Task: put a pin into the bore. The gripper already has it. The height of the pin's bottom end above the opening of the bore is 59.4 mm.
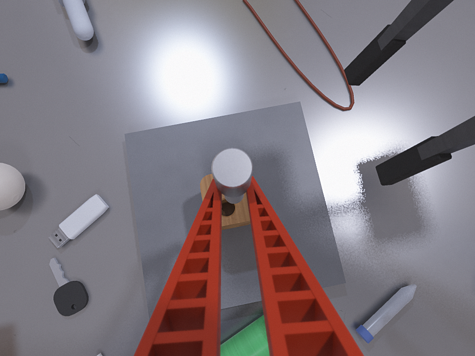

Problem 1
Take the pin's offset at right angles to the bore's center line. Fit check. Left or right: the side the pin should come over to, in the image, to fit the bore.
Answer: Left

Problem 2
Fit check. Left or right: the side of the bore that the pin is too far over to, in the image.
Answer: Right

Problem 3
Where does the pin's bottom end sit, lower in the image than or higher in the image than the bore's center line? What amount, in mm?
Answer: 0 mm

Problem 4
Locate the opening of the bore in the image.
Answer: (226, 207)

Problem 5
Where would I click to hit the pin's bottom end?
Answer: (234, 194)

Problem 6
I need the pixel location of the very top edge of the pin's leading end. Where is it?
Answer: (234, 184)

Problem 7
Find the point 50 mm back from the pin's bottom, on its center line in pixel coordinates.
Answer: (232, 171)

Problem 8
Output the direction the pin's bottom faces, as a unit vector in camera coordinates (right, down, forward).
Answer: [0.00, 0.20, 0.98]

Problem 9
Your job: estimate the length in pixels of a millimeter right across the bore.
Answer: 1.5

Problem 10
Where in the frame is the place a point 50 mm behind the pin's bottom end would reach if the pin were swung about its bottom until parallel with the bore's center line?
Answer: (232, 171)

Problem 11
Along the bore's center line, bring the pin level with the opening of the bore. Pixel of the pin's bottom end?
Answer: (234, 207)

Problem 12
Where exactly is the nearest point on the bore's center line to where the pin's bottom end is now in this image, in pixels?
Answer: (222, 193)

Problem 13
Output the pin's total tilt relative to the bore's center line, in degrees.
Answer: 0 degrees
